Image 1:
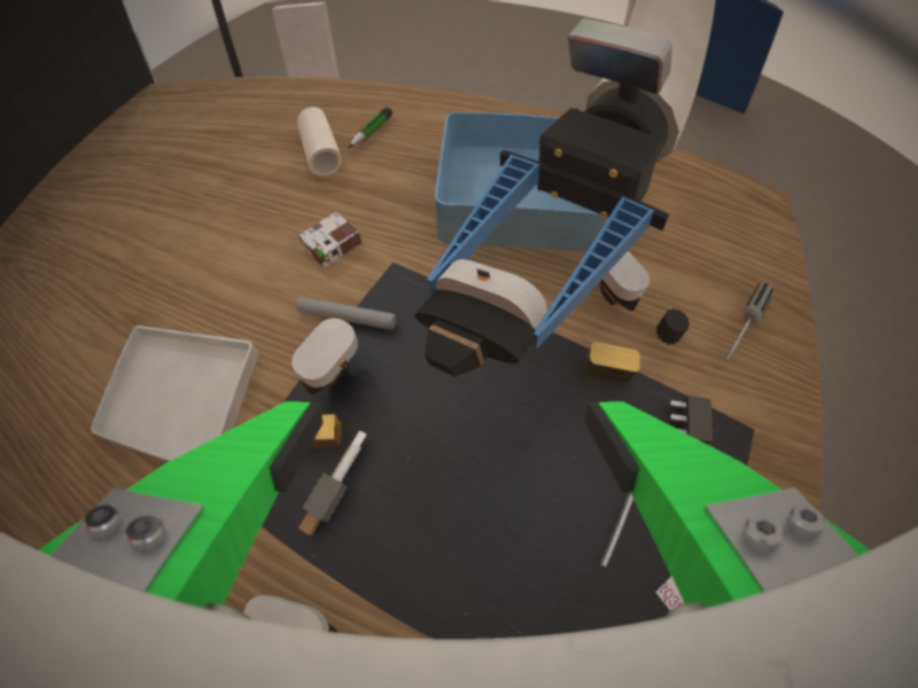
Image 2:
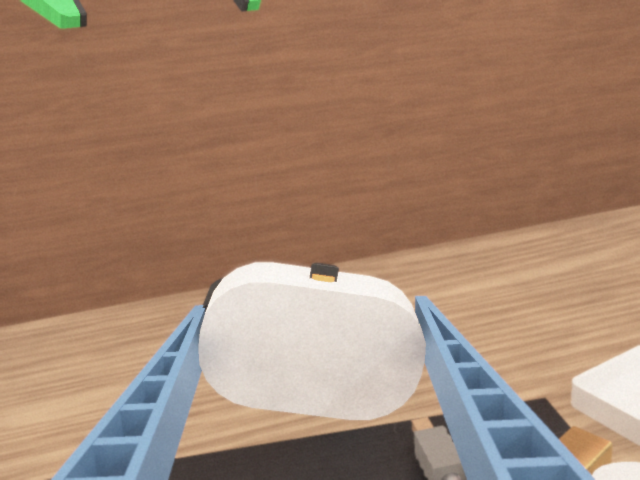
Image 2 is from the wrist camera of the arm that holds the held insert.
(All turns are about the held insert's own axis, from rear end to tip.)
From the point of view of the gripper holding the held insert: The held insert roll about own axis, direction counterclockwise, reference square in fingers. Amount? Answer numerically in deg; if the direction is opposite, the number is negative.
-11
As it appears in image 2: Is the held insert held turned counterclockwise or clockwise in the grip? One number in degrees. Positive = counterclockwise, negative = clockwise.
-11
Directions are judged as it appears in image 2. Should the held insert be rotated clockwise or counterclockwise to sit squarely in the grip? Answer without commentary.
counterclockwise
